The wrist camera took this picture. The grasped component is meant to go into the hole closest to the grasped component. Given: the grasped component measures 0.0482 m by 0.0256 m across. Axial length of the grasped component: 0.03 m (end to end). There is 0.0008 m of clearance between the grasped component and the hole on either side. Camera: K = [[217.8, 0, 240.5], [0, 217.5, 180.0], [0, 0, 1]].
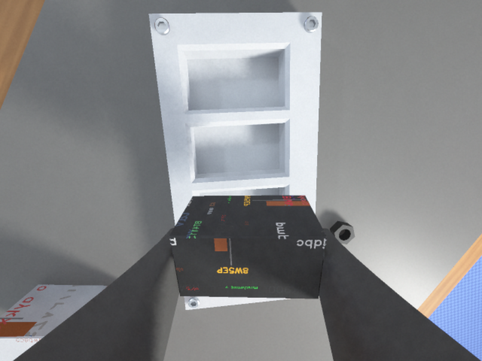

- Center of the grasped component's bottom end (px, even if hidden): [248, 220]
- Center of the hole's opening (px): [242, 214]
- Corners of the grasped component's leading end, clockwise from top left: [194, 196], [303, 195], [299, 243], [199, 242]
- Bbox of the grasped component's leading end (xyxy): [194, 195, 303, 243]
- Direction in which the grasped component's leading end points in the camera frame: [0.05, -0.37, 0.93]
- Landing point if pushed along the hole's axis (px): [243, 203]
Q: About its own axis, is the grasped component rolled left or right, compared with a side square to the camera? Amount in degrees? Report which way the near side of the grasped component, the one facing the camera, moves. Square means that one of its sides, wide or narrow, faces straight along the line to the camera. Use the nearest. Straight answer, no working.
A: Left, 2°
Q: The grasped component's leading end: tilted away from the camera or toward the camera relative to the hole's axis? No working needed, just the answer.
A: Toward
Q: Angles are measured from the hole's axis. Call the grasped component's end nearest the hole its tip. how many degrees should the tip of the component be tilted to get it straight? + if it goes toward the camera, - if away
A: -6°
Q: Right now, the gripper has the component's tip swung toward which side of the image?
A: Right
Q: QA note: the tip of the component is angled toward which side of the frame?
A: Right
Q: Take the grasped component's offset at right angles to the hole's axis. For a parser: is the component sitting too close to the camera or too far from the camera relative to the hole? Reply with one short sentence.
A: It is too close to the camera.
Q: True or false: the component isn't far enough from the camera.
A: True
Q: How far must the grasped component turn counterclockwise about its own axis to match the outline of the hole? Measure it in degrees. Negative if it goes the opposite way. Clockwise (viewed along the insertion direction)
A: 1
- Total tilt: 12°
